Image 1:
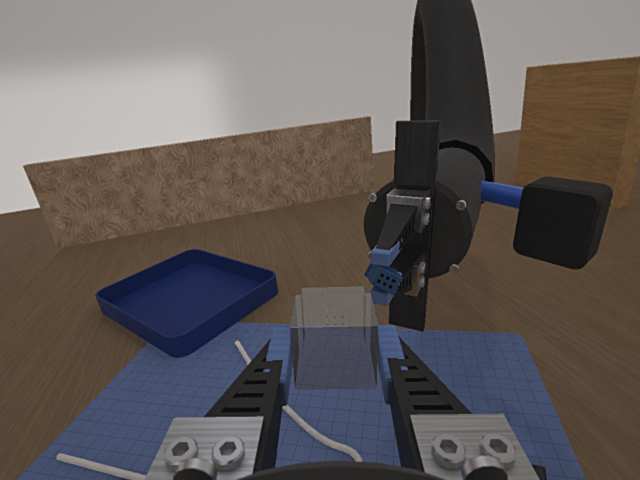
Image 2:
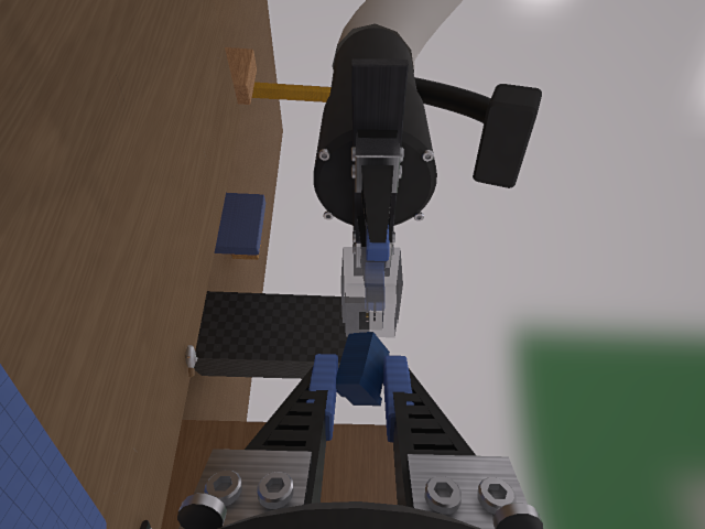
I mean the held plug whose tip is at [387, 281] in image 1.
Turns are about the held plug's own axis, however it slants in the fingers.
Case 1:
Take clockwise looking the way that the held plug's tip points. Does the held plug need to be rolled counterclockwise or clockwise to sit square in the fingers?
Clockwise

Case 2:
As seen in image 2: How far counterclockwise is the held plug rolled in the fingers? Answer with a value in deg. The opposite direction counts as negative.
+29

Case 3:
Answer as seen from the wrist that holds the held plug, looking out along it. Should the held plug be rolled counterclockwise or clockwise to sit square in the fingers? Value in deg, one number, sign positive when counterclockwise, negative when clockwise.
-29

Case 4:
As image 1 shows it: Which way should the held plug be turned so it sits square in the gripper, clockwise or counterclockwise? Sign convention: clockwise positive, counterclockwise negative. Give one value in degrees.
-29
